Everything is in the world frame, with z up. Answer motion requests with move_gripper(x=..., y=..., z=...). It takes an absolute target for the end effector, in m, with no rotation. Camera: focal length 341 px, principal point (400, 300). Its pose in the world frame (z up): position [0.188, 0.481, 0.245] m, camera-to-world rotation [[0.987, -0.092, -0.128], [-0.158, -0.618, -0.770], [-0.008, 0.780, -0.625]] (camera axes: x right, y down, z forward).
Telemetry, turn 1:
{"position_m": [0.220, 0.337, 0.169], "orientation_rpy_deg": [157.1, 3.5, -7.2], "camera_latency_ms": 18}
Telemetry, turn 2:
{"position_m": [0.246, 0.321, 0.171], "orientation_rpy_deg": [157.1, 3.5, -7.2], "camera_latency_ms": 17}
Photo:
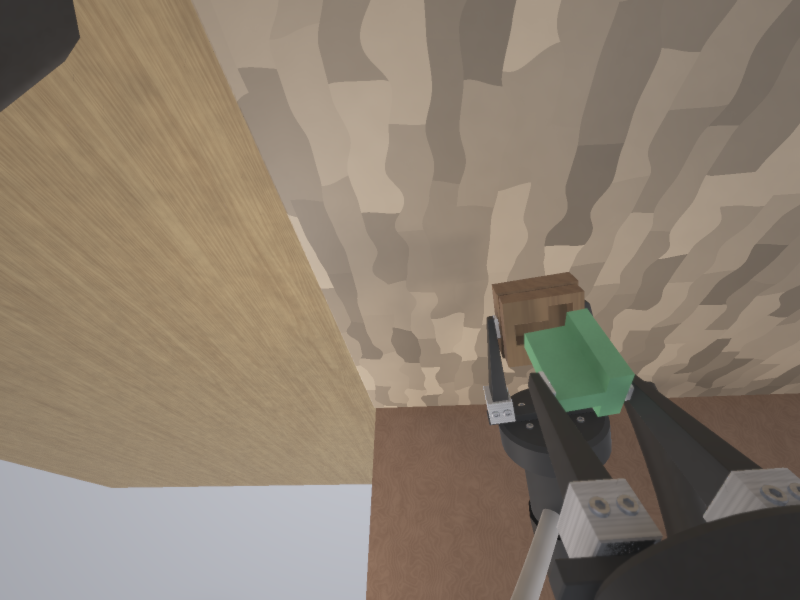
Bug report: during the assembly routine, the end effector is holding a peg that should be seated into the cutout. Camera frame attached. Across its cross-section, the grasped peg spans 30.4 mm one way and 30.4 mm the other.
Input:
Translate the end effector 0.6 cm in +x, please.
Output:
move_gripper(x=0.252, y=0.321, z=0.171)
